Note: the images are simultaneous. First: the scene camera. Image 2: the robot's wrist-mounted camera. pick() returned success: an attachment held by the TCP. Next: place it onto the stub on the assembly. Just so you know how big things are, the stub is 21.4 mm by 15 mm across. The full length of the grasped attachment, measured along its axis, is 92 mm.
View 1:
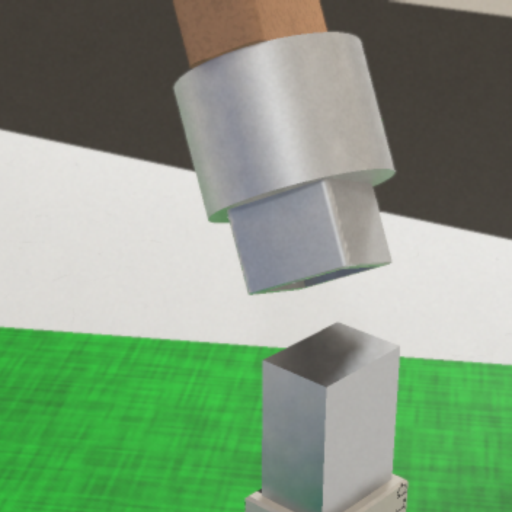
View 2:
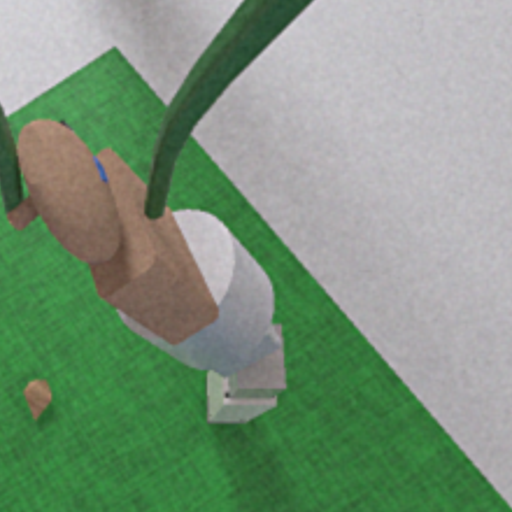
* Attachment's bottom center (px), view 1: [322, 278]
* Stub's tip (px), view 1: [332, 352]
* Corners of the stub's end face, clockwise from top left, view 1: [262, 360], [337, 321], [400, 346], [326, 387]
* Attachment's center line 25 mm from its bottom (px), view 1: [289, 149]
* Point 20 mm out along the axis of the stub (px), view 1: [335, 251]
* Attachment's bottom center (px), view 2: [236, 329]
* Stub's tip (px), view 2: [259, 356]
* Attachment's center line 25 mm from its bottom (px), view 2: [198, 296]
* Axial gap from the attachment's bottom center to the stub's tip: 10.0 mm
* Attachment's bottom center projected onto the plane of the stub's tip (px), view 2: [232, 336]
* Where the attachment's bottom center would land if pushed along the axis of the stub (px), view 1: [321, 326]
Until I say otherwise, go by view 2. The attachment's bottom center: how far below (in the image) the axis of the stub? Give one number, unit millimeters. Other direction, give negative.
-7.1
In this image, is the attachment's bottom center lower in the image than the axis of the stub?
No
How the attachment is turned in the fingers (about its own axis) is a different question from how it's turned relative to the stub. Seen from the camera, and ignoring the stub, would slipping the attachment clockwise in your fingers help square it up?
Yes
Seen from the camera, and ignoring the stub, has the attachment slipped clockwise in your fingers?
No
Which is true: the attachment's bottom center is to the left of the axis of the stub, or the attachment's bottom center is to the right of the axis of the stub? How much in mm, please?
Left, 8.2 mm
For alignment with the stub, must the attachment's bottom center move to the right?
Yes
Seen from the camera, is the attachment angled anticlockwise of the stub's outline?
Yes
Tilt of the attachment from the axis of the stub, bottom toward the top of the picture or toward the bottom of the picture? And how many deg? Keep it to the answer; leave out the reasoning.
Down, 10°
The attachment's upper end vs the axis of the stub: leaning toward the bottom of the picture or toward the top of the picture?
Up
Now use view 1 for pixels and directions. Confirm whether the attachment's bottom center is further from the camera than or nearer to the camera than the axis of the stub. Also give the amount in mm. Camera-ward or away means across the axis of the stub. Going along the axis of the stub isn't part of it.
Further, 10.7 mm
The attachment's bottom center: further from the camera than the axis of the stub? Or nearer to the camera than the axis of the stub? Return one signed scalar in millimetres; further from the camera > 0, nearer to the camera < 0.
10.7
